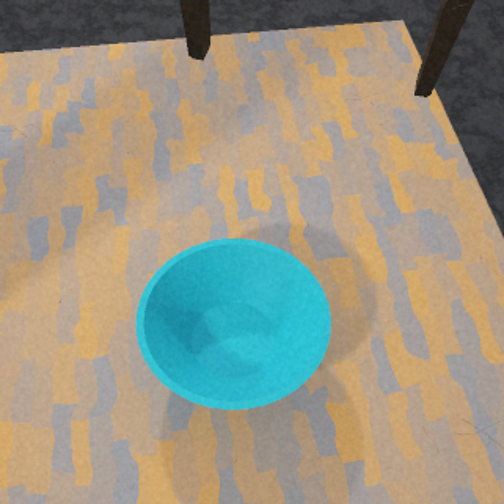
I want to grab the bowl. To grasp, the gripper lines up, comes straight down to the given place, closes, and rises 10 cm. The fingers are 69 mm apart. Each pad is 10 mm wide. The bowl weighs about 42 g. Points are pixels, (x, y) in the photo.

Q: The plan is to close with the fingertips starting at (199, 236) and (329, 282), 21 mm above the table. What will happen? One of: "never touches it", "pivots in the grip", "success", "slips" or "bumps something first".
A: slips
